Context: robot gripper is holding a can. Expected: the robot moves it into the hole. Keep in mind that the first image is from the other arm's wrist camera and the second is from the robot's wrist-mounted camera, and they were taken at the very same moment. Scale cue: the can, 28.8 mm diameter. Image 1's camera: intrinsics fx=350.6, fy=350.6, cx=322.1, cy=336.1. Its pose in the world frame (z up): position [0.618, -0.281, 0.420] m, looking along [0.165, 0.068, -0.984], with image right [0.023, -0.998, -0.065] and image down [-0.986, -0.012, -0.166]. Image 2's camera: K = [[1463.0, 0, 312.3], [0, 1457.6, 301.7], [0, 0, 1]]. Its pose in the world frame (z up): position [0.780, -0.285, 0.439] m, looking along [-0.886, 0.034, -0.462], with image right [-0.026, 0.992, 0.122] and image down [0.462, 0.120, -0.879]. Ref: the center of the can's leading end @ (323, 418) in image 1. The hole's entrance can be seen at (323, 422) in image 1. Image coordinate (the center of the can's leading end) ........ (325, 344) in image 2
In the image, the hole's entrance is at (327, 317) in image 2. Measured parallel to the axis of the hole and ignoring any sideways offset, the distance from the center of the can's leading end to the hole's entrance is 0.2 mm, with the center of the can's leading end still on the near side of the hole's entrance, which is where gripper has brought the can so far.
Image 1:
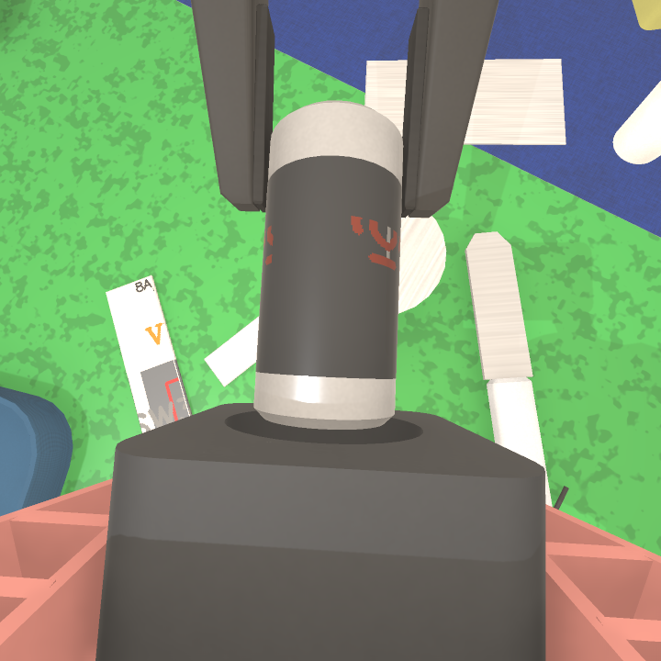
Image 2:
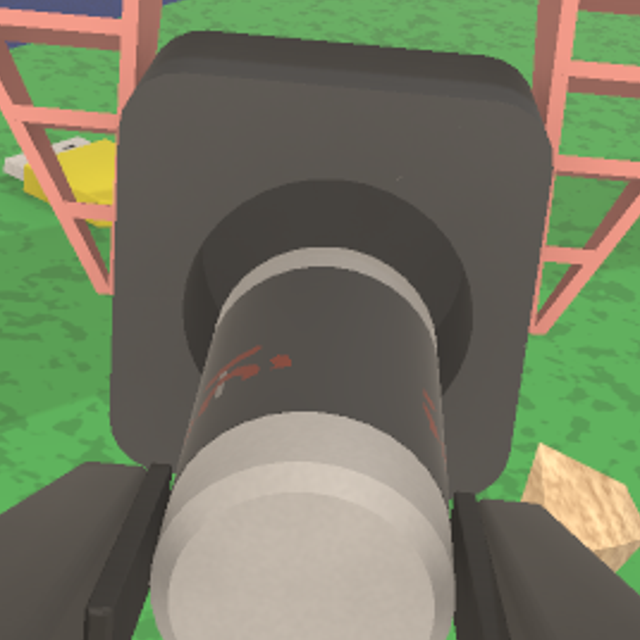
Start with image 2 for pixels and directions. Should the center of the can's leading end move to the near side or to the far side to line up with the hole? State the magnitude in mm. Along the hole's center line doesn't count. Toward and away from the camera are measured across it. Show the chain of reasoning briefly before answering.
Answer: Image 2: leading end at (325, 344), hole at (327, 317)
Image 1: leading end at (323, 418), hole at (323, 422)
Let g be the gap along the axis, d the offset away from image 2's camera, and s the offset to the right in image 2
s ≈ 0.1 mm
In image 2 it looks 3.5 mm out along the axis: 0.39 g + 0.92 d = 3.5
In image 1 it looks 0.7 mm out along the axis: 0.99 g + 0.16 d = 0.7
Solving: g = 0.1 mm, d = 3.8 mm
Final answer: Near side, 3.8 mm

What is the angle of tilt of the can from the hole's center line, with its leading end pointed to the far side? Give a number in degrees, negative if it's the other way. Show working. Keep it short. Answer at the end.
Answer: If it were straight, the can would be seen about 24° from end-on
It's seen about 24° from end-on
Its back end leans 24 - 24 = 0°
Final answer: 0
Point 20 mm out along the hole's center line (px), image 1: (328, 320)
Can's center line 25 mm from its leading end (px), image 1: (329, 299)
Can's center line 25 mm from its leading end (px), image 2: (317, 433)
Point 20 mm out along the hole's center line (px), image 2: (320, 384)
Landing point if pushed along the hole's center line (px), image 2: (325, 343)
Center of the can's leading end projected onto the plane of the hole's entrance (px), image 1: (323, 419)

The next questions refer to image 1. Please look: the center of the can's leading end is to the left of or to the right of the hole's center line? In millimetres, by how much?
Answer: Left, 0.1 mm
